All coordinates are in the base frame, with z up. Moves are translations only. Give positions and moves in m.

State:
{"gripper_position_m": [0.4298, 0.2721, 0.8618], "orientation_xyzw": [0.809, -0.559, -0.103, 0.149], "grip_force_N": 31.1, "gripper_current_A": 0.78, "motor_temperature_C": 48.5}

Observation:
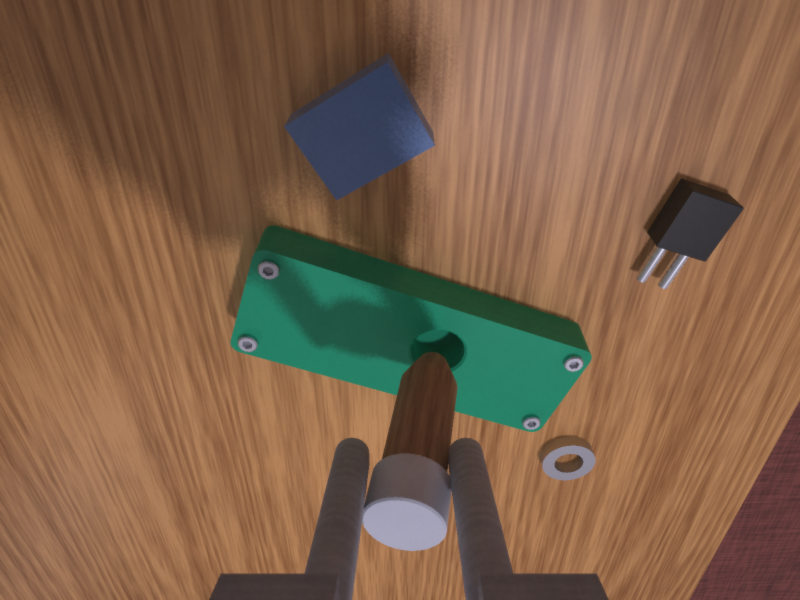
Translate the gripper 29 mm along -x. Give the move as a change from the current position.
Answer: [-0.0290, 0.0000, 0.0000]
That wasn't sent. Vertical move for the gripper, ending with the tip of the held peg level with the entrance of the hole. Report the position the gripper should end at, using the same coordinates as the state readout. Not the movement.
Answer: [0.4298, 0.2721, 0.8558]
